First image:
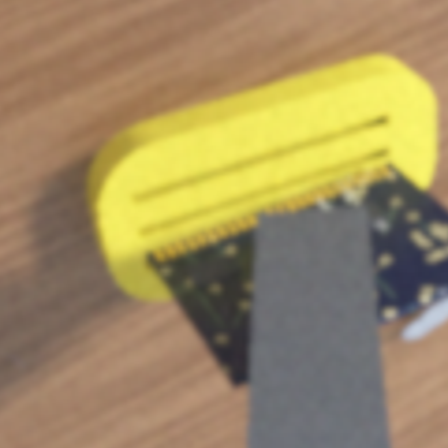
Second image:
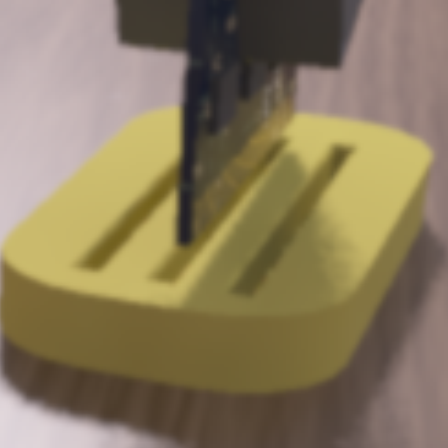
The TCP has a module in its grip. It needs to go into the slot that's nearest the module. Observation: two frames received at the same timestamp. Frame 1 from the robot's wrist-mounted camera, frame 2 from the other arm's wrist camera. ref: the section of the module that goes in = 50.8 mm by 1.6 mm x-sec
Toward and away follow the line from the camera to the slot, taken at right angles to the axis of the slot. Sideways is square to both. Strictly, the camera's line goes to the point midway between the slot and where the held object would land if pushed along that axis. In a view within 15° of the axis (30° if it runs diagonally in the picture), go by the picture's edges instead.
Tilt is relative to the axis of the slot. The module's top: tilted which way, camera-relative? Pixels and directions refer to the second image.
Away from the camera.

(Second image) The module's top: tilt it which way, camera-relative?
Toward the camera.

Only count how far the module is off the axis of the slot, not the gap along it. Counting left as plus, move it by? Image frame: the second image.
1.1 mm

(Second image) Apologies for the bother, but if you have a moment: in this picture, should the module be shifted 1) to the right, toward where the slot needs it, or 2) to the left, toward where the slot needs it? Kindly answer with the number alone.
2
